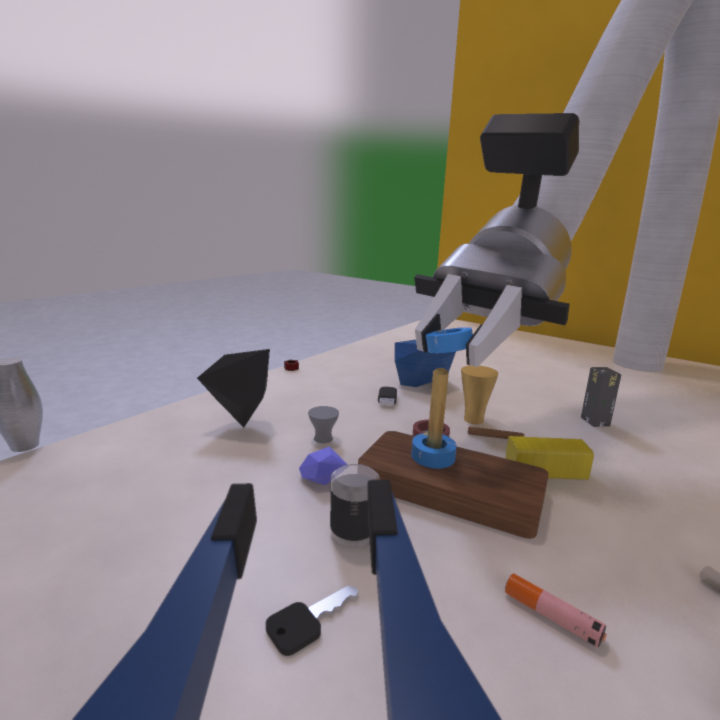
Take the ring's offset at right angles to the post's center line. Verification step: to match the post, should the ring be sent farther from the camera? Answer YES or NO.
NO

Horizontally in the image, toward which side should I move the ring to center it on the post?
The left.

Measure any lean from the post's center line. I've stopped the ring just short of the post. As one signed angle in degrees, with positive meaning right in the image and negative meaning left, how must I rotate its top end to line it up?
13.3°

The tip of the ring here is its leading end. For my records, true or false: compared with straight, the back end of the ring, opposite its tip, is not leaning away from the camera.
False

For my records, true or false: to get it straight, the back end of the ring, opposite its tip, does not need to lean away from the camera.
True

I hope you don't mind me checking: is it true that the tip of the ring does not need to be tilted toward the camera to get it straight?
Yes
